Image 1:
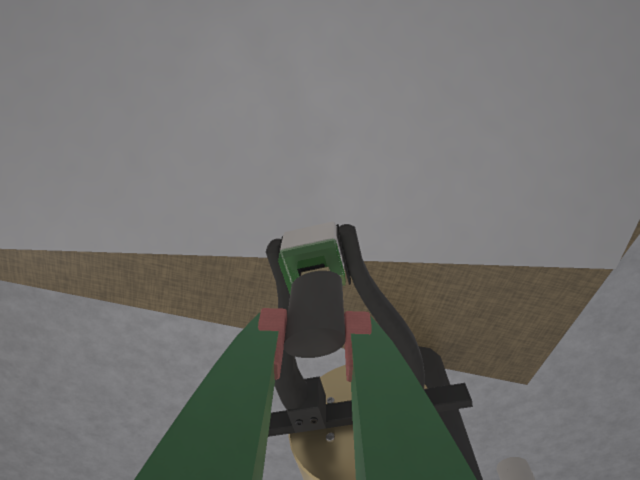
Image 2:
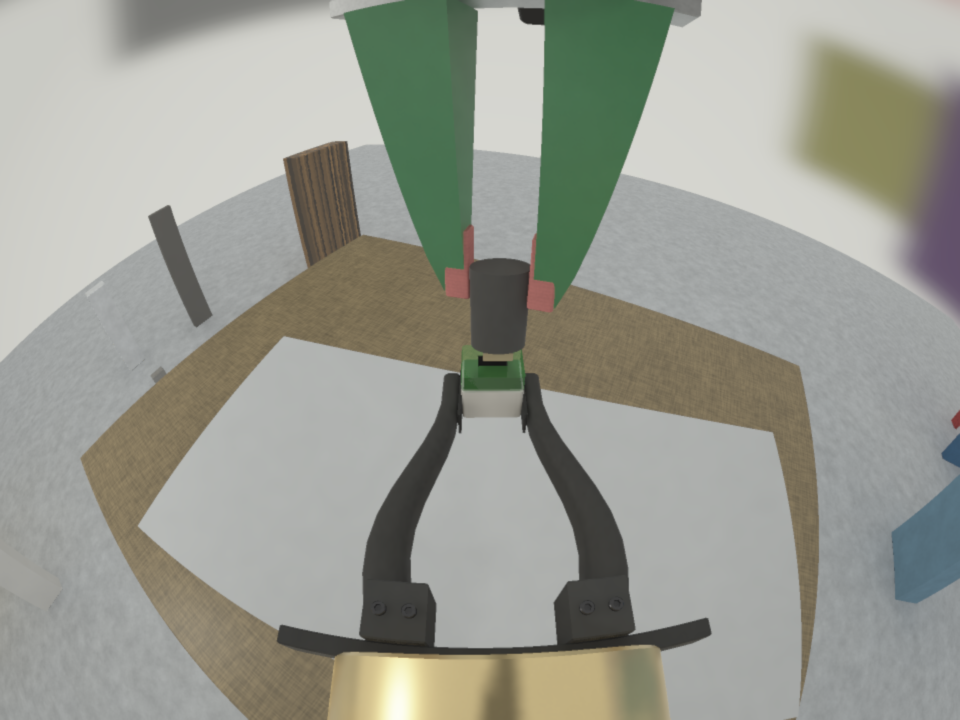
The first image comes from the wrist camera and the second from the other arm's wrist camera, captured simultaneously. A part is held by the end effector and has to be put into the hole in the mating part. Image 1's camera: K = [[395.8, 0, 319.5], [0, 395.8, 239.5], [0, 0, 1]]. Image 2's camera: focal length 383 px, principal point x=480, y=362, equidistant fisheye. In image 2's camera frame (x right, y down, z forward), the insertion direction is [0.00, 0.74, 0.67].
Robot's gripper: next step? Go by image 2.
Shift the part 2 mm left. Then slide it straight in.
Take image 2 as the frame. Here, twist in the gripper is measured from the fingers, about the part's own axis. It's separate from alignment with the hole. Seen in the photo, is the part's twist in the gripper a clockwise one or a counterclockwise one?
It's a counterclockwise twist.
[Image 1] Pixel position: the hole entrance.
x=312, y=272
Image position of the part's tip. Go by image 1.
x=316, y=275
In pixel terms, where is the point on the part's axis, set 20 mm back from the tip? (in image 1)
x=315, y=306
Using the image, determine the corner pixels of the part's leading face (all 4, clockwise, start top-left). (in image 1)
x=302, y=272, x=328, y=267, x=331, y=278, x=306, y=283
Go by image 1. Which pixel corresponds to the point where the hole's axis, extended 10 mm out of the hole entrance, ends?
x=311, y=286
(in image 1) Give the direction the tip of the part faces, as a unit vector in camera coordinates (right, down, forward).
[0.01, -0.48, 0.88]
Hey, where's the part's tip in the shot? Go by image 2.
x=497, y=356
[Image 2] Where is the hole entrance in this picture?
x=492, y=360
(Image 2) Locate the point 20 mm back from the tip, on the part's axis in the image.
x=499, y=313
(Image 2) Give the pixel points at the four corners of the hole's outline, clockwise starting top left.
x=477, y=355, x=506, y=355, x=507, y=366, x=477, y=366
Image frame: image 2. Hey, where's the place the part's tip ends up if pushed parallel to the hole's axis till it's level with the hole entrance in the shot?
x=497, y=361
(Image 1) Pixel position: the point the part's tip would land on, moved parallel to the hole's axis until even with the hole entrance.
x=317, y=271
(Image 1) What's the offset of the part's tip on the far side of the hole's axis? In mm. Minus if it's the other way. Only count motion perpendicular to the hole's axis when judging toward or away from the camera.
0
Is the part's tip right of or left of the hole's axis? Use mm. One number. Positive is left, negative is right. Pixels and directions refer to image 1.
-2
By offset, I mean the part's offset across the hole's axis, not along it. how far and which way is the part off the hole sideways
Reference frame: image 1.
2 mm right
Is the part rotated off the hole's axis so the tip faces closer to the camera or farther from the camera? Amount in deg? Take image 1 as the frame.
0 degrees
